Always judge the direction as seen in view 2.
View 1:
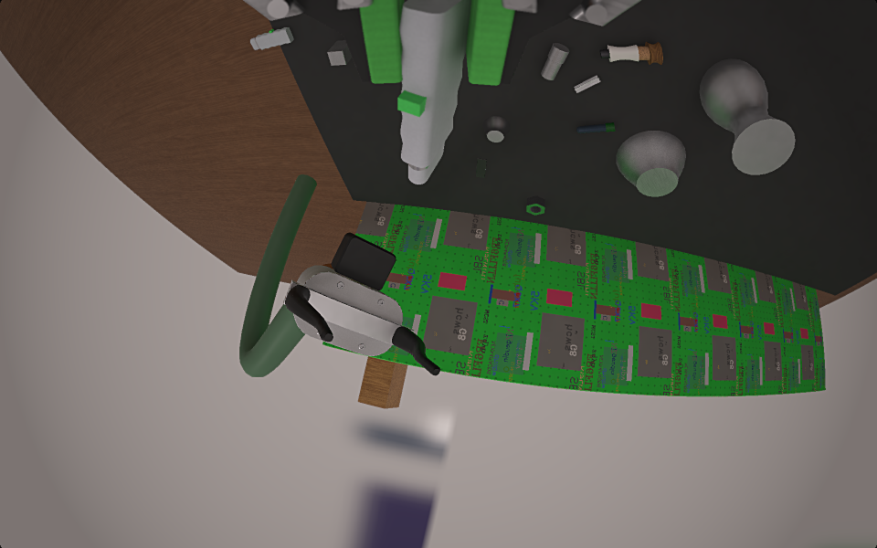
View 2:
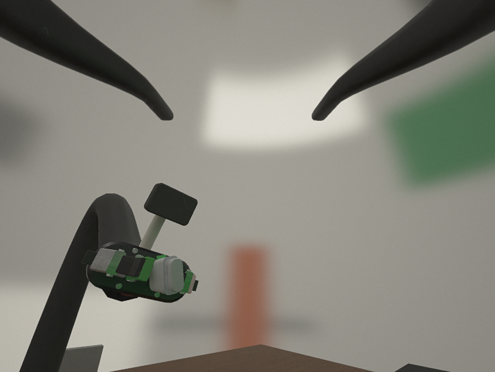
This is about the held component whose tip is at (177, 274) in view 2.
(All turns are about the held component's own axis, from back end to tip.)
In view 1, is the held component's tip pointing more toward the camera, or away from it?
away
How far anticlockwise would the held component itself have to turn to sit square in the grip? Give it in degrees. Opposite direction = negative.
-25
